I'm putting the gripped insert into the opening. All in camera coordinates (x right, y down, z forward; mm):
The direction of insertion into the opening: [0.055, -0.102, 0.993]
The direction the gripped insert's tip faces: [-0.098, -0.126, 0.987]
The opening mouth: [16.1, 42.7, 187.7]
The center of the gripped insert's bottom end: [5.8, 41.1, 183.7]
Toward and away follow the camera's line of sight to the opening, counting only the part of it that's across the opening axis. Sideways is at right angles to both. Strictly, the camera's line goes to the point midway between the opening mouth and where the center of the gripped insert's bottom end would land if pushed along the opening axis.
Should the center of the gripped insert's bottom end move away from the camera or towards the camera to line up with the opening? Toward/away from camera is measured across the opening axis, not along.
away
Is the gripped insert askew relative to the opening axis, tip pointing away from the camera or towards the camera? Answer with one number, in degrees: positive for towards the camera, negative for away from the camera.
1.6
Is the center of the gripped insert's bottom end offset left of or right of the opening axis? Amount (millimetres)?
left, 10 mm
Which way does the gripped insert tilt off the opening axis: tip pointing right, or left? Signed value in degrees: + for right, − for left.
-8.7
